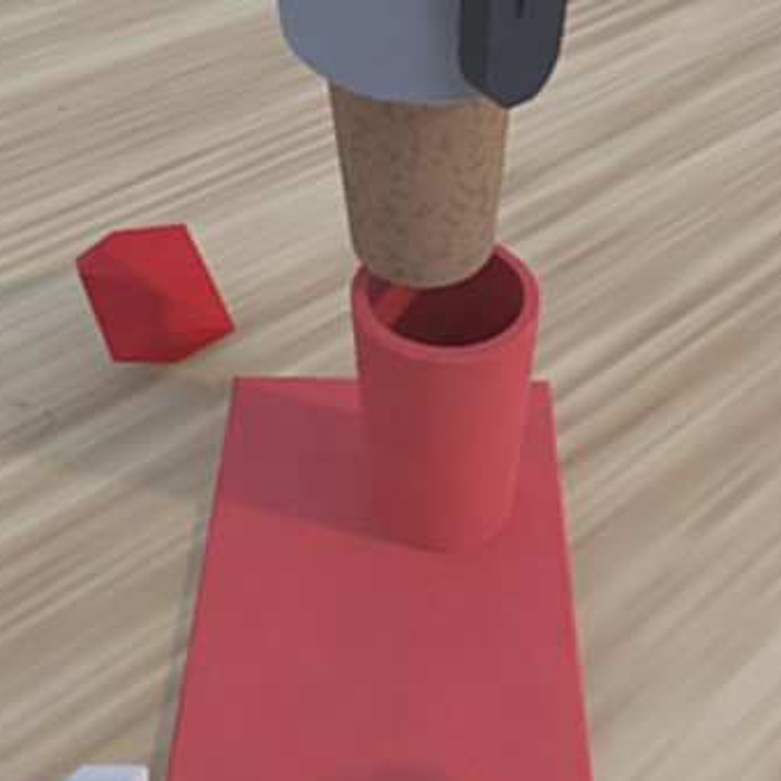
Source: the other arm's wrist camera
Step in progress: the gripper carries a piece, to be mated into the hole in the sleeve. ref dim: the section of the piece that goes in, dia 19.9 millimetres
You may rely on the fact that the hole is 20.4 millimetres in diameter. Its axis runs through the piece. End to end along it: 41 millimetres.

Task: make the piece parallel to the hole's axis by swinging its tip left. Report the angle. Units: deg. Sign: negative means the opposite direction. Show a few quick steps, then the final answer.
Tip at (422, 235)
20 mm back along its center line: (420, 85)
If it were straight, that would be at (422, 79)
The difference has a component of 1.0 px left
At about 9.24 px/mm, that's 1.0 / 9.24 = 0.1 mm
Its upper end leans asin(0.1 / 20) = 0° that way
Answer: 0

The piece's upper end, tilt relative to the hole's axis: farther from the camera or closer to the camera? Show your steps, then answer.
Tip at (422, 235)
20 mm back along its center line: (420, 85)
If it were straight, that would be at (422, 79)
The difference has a component of 5.9 px closer to the camera
At about 4.98 px/mm, that's 5.9 / 4.98 = 1.2 mm
Its upper end leans asin(1.2 / 20) = 3° that way, so its tip points farther from the camera
Answer: closer

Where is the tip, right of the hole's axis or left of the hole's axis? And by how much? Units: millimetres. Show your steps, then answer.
Tip at (422, 235), hole at (446, 291)
Gap along the axis ≈ 3.2 mm
Pushed straight in, it lands at (422, 256)
Its miss has a component of 23.8 px left
Scale that way ≈ 7.71 px/mm
Offset = 23.8 / 7.71 = 3.1 mm
Answer: left, 3.1 mm

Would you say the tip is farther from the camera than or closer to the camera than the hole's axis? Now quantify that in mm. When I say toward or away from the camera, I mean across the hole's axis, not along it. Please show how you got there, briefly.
Tip at (422, 235), hole at (446, 291)
Gap along the axis ≈ 3.2 mm
Pushed straight in, it lands at (422, 256)
Its miss has a component of 34.3 px farther from the camera
Scale that way ≈ 5.11 px/mm
Offset = 34.3 / 5.11 = 6.7 mm
Answer: farther, 6.7 mm
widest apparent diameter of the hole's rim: 159 px
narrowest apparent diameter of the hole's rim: 107 px
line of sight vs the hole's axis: 50 deg
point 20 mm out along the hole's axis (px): (449, 143)
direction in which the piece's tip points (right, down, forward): [-0.05, 0.49, 0.87]
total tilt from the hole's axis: 3 deg
